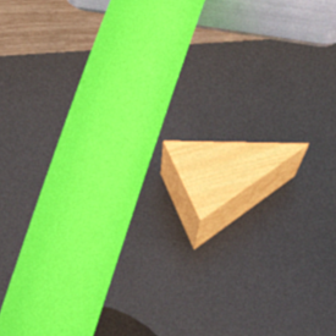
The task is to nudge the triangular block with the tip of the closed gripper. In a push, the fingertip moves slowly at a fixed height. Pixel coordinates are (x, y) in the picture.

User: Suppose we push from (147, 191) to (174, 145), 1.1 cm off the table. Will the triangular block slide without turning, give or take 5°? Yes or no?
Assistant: No
